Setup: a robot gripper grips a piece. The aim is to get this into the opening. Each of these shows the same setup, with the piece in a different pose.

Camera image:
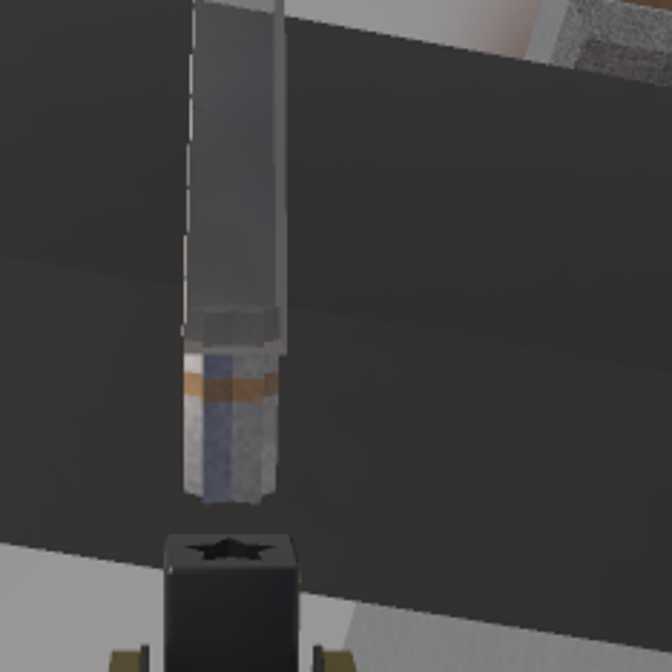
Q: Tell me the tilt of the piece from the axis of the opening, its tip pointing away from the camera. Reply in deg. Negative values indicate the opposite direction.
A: 0.0
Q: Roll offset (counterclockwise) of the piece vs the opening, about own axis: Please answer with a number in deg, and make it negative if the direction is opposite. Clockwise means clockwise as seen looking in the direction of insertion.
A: 0.0
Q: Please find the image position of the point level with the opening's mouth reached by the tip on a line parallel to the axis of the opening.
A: (229, 549)
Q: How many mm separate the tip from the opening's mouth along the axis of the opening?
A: 5.4 mm

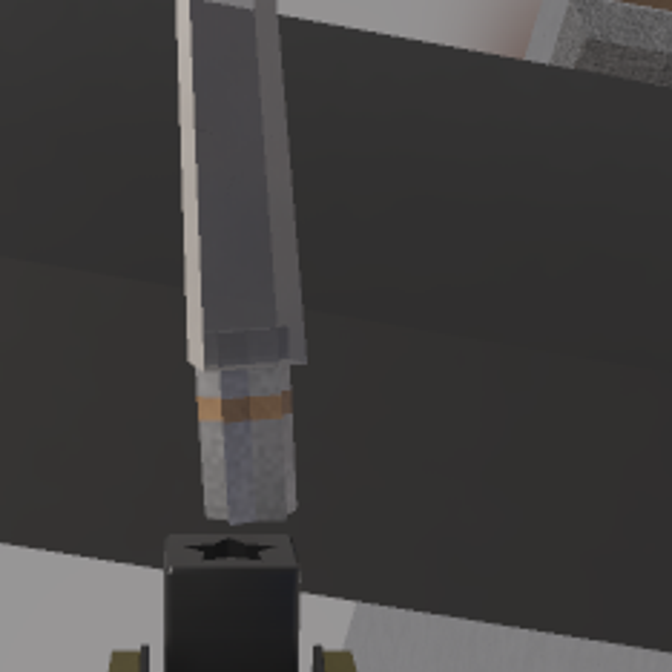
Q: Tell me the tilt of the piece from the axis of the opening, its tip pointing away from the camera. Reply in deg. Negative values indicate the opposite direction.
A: -4.5
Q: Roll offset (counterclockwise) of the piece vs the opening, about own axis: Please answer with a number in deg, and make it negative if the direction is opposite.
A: 4.5
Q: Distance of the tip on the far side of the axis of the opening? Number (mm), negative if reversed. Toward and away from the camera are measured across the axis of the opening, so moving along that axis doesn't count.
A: -1.1
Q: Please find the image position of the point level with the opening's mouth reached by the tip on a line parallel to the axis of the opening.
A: (252, 553)
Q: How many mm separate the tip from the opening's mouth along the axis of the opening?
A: 3.6 mm

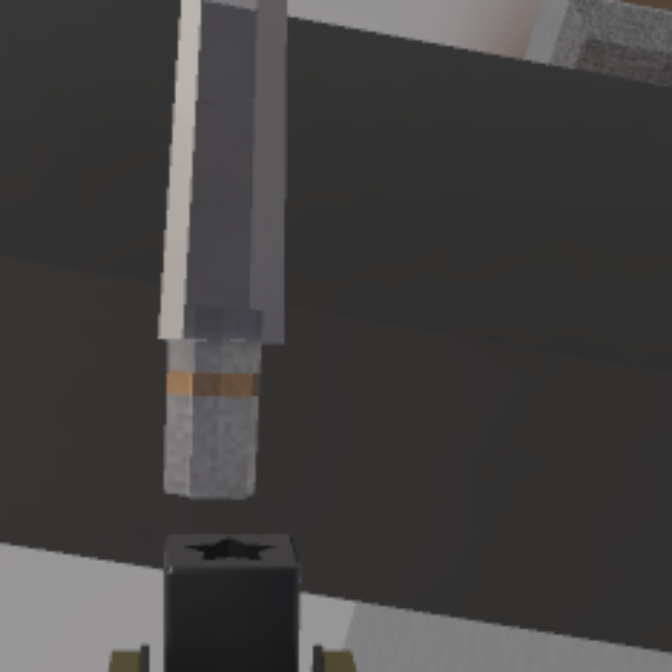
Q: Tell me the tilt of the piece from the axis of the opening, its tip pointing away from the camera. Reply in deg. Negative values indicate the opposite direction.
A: -7.7
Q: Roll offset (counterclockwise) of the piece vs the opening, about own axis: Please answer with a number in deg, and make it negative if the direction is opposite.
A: 7.6
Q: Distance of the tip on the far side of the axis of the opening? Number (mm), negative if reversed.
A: 0.1
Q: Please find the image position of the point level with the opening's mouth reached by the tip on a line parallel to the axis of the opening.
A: (211, 549)
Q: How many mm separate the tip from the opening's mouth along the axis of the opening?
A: 5.4 mm

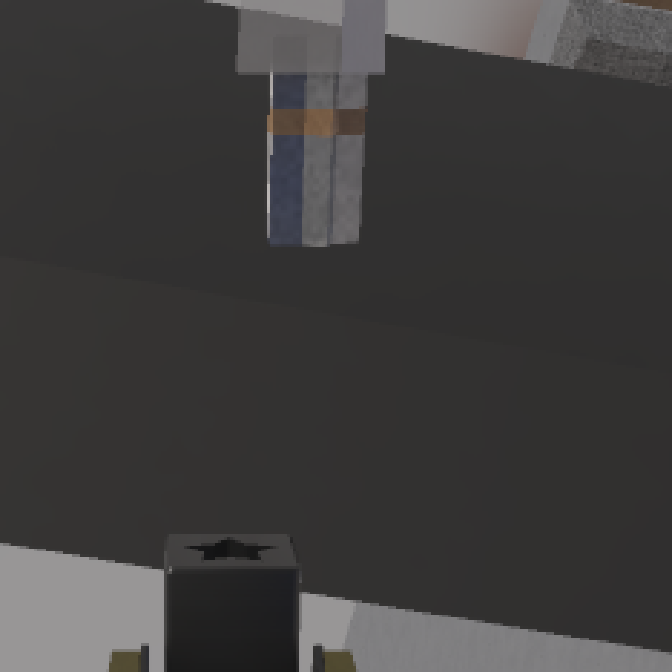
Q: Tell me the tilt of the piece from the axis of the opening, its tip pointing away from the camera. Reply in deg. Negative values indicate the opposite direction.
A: 2.1
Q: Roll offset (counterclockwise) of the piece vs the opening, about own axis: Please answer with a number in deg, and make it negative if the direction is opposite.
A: -19.2
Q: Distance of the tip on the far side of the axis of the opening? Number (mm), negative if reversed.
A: 4.3
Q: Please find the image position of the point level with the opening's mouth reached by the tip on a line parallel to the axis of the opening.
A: (299, 540)
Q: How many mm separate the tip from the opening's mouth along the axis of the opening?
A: 28.7 mm

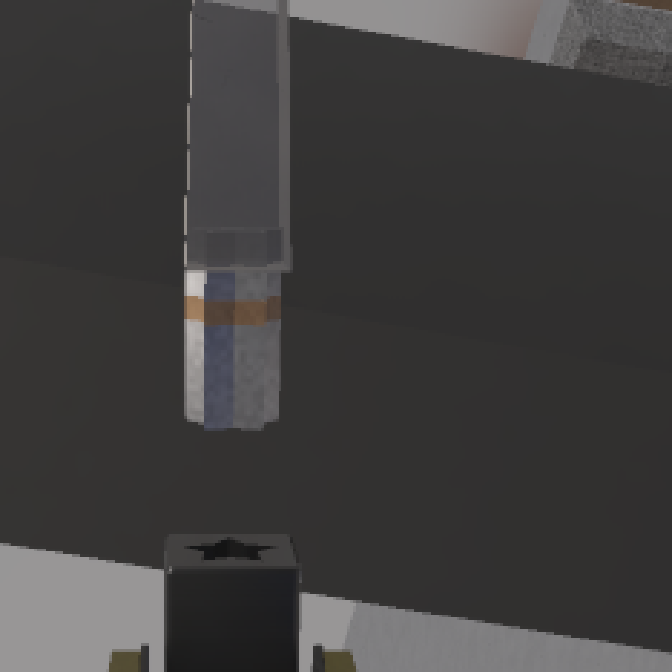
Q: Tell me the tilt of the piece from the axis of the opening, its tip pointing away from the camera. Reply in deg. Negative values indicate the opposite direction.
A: 0.0
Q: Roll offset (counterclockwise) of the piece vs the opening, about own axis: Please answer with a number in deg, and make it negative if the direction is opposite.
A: 0.0
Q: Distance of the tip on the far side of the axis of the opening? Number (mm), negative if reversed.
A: 0.0
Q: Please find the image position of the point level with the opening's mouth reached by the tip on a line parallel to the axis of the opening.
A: (230, 549)
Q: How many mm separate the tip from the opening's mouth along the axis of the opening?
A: 12.5 mm

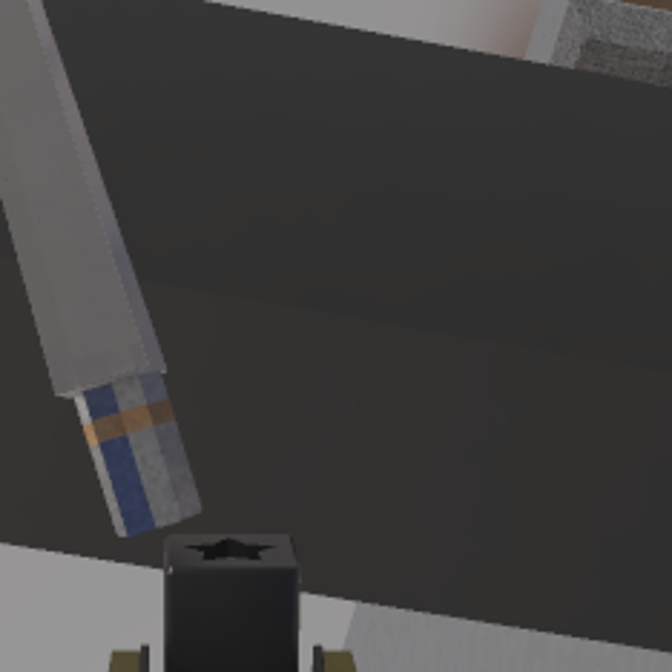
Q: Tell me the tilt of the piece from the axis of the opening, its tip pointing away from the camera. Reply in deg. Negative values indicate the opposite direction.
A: -11.4
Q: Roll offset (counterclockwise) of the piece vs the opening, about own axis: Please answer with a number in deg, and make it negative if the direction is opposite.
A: -3.7
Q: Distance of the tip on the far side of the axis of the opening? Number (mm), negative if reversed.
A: 2.6
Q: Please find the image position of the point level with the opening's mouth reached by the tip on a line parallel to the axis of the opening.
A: (159, 543)
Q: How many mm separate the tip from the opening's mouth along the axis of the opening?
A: 1.7 mm

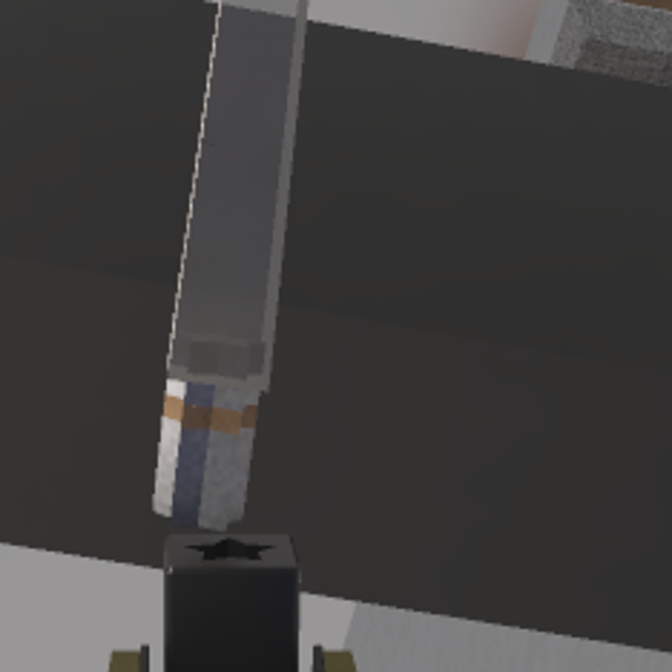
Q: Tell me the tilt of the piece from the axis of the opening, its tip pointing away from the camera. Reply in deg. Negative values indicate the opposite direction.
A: 0.0
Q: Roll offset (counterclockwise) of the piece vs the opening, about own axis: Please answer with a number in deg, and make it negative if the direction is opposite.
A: -0.1
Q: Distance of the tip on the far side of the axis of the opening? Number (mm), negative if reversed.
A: 1.4
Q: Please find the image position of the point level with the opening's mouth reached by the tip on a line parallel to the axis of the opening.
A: (197, 546)
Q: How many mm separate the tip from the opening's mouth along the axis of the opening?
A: 2.6 mm

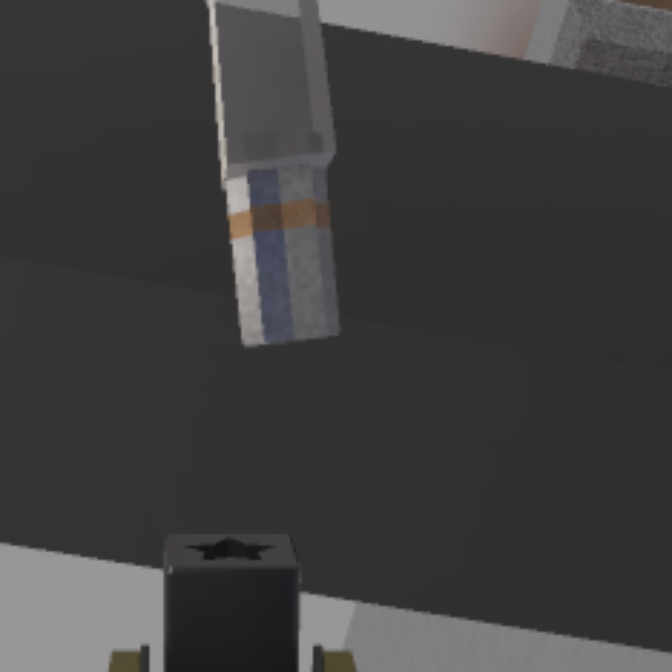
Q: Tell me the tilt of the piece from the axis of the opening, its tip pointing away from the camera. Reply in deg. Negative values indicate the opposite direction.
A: -8.4
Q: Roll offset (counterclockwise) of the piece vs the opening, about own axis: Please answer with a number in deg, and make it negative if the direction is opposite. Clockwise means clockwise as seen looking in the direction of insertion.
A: -0.1
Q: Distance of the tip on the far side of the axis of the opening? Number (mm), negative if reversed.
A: -3.8
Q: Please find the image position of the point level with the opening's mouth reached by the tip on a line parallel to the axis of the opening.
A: (286, 560)
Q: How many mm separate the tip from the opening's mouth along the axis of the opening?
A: 20.7 mm
